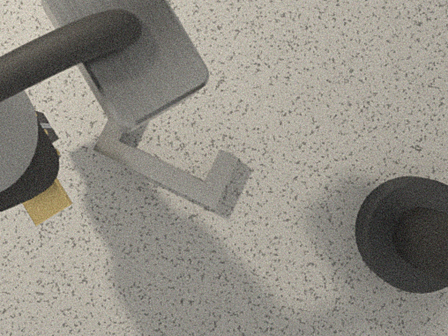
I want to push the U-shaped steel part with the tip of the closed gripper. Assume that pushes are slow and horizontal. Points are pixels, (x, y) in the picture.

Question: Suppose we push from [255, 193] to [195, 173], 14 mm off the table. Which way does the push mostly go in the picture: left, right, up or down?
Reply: left

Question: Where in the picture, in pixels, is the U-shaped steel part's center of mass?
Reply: [162, 161]

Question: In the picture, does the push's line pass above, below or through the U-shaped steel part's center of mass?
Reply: Through it

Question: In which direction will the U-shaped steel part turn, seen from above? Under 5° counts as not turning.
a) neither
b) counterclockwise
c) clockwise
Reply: a
